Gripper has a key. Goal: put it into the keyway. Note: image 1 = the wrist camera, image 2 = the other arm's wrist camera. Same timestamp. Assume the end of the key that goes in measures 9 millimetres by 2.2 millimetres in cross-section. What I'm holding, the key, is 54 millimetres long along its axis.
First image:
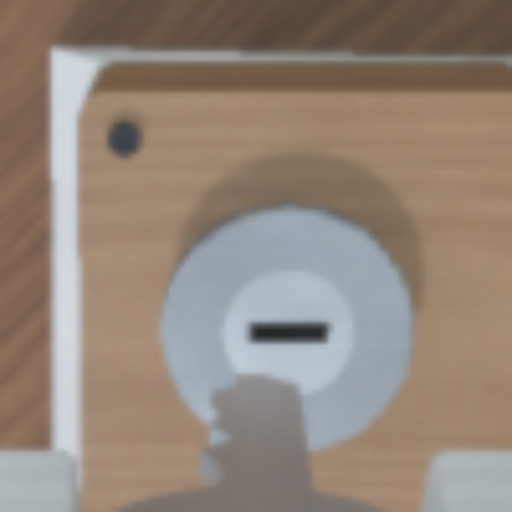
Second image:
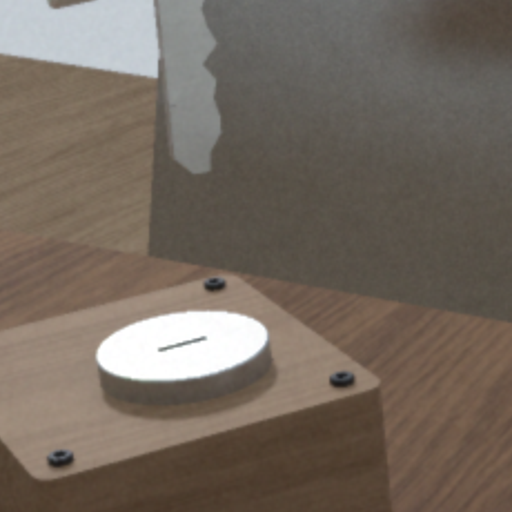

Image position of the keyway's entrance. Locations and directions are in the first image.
(288, 333)
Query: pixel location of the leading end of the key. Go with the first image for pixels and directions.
(250, 385)
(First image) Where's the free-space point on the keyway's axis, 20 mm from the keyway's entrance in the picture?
(303, 390)
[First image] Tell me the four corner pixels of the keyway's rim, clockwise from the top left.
(248, 323), (329, 323), (328, 343), (248, 343)
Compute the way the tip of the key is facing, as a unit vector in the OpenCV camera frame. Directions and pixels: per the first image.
[0.05, -0.14, 0.99]
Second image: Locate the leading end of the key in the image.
(200, 171)
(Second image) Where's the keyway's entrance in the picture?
(182, 344)
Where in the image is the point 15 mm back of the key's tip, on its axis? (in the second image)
(191, 77)
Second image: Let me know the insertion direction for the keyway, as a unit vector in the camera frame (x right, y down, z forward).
[0.11, 0.87, 0.49]
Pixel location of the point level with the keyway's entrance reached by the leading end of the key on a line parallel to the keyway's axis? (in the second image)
(223, 342)
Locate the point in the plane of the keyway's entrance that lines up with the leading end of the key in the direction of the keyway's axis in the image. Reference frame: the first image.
(237, 302)
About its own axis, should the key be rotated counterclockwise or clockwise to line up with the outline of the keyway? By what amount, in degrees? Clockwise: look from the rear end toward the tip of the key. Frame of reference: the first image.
0°
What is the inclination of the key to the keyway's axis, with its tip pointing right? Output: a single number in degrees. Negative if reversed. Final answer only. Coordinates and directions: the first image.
2
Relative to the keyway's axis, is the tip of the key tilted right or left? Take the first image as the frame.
right
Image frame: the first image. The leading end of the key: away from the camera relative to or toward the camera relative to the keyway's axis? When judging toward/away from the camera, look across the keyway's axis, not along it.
toward
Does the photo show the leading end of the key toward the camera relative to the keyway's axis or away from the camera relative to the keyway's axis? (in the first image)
toward
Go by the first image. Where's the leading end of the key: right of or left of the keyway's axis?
left
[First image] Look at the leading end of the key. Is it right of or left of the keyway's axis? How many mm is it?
5.0 mm left
